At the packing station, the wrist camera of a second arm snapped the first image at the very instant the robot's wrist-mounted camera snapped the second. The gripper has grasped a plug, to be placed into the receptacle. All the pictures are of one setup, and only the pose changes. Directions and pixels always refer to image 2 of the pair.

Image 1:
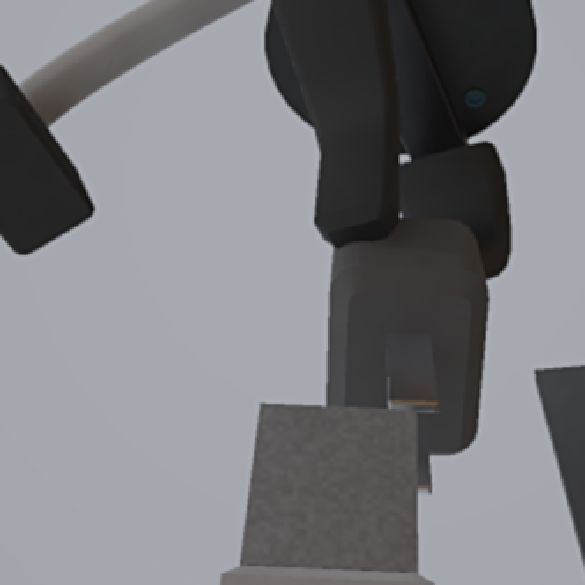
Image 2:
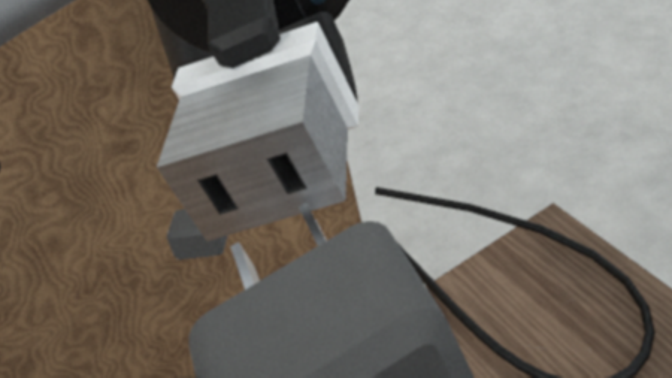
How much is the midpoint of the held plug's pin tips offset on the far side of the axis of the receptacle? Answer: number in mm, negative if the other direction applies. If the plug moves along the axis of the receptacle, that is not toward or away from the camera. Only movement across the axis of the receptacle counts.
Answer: 8
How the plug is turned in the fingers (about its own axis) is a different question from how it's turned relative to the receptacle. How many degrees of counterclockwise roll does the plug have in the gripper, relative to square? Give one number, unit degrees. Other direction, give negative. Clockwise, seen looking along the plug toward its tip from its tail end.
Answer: 25
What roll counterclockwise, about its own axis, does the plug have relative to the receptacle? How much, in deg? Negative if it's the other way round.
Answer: -1
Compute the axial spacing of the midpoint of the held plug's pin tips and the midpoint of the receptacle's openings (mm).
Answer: 3

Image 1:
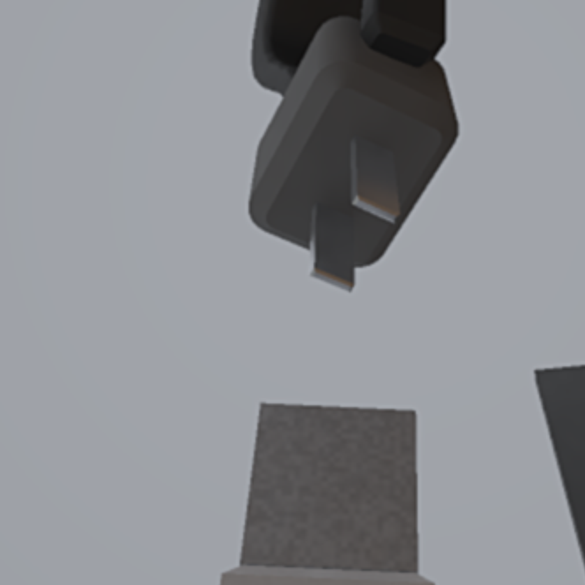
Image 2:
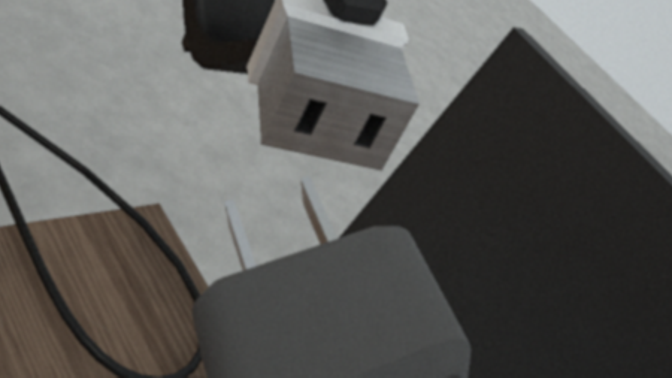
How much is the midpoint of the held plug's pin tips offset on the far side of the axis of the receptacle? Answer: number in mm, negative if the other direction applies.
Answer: -6
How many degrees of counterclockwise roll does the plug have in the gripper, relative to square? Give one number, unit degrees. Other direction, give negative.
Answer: 3
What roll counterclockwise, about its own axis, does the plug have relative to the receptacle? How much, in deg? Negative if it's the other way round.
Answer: 25
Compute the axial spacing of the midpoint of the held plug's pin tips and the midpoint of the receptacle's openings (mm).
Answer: 23

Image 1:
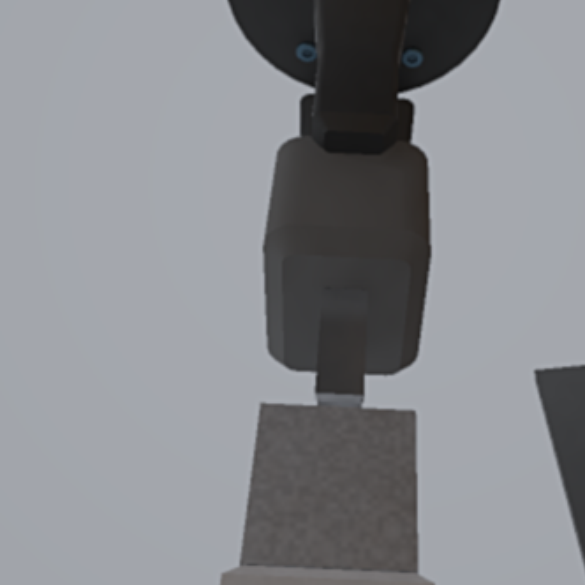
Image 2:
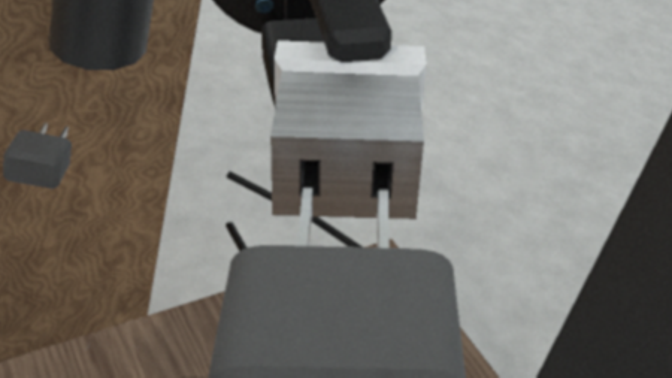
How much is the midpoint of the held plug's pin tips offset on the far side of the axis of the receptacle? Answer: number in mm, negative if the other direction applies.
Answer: 0
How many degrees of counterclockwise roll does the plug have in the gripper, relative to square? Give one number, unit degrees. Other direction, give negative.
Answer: 0
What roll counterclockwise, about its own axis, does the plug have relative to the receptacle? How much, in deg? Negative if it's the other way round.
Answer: 0
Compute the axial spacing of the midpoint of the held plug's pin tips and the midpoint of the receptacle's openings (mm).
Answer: 5
